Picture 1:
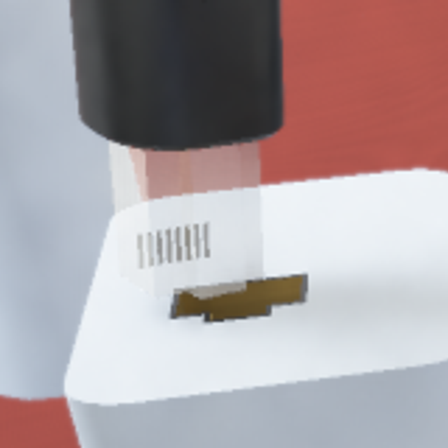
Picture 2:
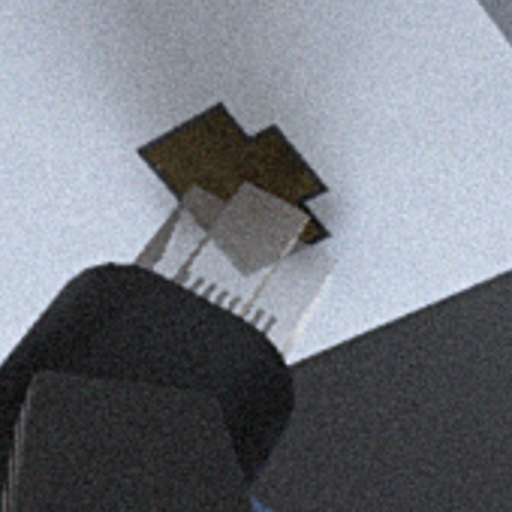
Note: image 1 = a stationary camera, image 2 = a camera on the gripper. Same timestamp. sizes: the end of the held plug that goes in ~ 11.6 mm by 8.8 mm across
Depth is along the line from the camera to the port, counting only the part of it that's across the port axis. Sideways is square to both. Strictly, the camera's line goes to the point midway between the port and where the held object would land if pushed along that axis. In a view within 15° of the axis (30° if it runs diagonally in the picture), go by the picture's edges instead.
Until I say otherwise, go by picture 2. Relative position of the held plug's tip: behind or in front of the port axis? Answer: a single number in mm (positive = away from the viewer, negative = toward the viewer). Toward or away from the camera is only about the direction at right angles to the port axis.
2.9

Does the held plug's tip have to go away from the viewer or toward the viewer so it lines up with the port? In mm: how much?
Toward, 2.9 mm

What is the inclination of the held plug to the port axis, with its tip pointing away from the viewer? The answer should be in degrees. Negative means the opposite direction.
5

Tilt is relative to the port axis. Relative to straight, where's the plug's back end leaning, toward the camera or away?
It's leaning toward the camera.

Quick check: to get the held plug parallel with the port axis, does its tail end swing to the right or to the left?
Right

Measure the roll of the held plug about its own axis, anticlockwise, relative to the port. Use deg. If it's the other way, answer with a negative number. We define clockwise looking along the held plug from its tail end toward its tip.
33

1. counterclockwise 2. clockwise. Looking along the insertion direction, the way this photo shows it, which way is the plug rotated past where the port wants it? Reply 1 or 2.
1

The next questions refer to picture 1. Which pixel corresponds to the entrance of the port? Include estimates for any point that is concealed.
[239, 295]

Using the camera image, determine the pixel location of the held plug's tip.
[192, 278]

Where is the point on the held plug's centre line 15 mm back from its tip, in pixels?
[183, 125]

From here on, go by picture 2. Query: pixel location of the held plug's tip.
[250, 256]

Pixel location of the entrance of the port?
[233, 192]

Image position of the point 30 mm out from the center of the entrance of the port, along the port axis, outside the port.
[101, 487]

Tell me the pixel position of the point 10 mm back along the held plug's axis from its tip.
[197, 330]

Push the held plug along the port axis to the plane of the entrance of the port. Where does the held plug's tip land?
[258, 238]

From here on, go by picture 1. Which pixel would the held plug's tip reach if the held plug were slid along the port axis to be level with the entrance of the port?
[197, 298]
